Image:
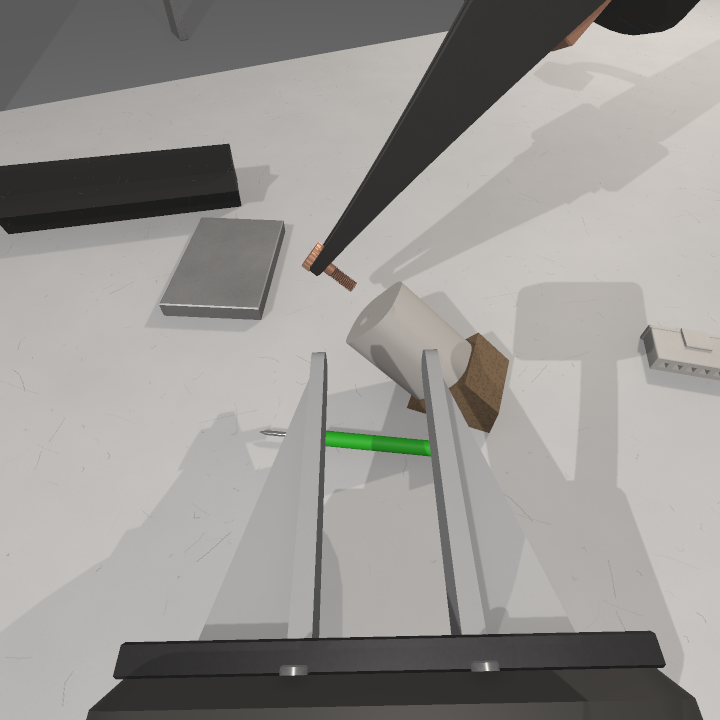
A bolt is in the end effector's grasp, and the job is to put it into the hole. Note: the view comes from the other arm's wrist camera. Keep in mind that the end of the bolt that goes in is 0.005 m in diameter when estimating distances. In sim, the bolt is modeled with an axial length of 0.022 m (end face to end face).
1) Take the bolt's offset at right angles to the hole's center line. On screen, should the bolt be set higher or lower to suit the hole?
lower
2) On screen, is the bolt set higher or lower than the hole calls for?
higher
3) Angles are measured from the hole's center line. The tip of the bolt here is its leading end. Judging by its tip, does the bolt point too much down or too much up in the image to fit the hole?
up
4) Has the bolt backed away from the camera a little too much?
Yes
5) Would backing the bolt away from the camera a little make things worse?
Yes
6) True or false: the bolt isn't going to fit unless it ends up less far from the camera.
True
